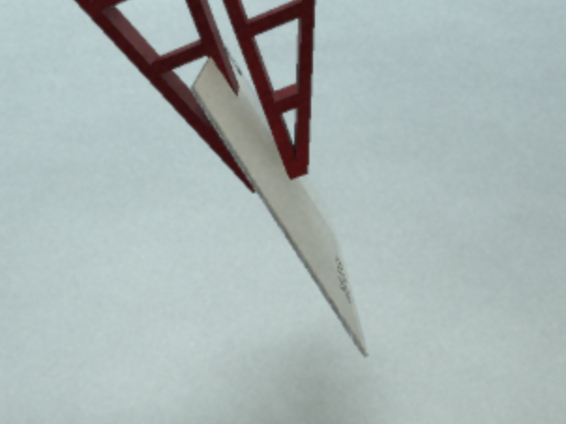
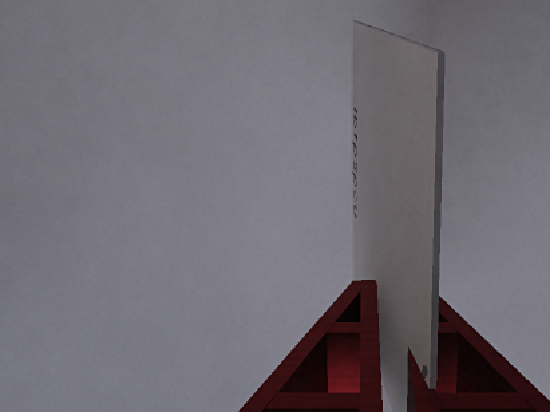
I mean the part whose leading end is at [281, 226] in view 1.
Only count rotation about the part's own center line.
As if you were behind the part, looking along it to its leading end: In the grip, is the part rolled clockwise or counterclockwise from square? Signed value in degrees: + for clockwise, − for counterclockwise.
11.7

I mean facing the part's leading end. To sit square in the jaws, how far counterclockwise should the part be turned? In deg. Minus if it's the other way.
-11.7
